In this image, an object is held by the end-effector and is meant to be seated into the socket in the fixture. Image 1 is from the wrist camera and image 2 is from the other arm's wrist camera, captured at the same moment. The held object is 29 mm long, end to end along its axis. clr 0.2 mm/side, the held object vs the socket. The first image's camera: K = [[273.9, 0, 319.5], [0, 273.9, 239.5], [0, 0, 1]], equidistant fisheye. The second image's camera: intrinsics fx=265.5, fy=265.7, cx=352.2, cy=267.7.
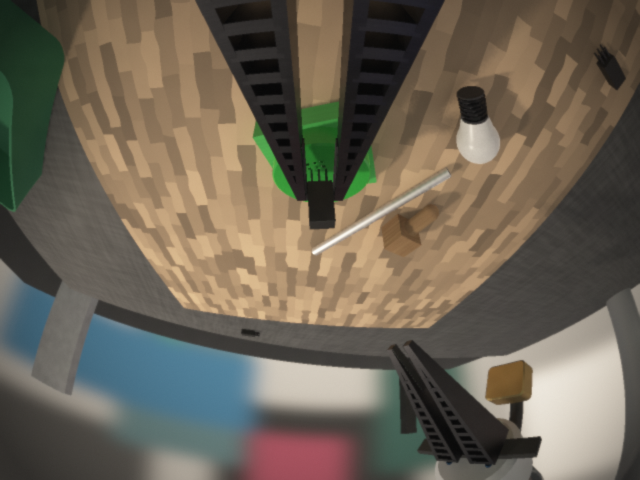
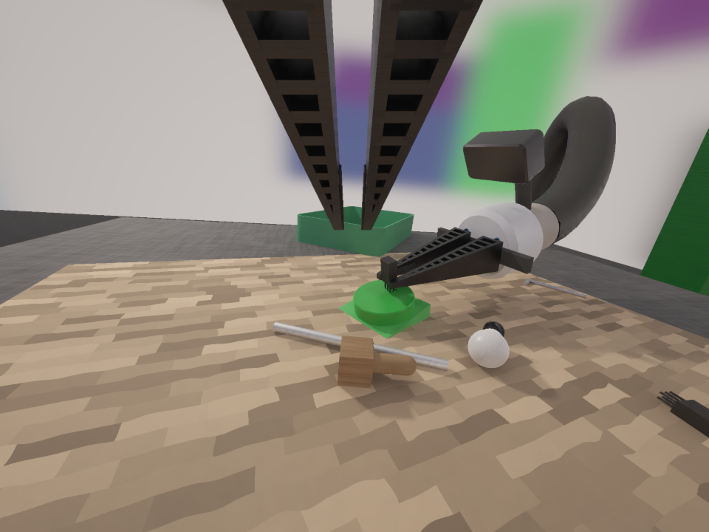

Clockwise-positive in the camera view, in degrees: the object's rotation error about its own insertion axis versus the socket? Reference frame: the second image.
14°
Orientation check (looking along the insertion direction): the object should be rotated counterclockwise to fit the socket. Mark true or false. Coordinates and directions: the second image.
True
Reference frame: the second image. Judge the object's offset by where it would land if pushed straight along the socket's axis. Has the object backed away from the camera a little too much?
No
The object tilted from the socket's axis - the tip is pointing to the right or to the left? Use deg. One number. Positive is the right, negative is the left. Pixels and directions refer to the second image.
0
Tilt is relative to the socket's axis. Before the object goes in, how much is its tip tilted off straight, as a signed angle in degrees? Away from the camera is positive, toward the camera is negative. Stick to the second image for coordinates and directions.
+3°
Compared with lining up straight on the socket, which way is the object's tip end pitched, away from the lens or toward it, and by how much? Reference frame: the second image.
Away from the lens, 3°
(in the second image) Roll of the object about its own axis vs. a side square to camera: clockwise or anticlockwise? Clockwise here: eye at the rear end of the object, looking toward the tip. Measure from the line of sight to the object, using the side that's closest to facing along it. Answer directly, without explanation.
anticlockwise
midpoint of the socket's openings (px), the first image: [315, 165]
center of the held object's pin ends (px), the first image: [318, 171]
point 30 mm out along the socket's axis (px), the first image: [316, 220]
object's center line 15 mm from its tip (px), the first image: [320, 197]
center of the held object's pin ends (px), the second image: [389, 289]
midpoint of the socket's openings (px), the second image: [391, 289]
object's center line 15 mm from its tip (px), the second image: [389, 274]
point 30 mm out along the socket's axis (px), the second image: [390, 257]
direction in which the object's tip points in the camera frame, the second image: [0.10, 0.85, 0.51]
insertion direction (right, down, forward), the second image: [0.09, 0.88, 0.47]
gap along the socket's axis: 2 mm
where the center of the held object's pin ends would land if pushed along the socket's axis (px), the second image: [389, 291]
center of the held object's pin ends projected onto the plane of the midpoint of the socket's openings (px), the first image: [318, 169]
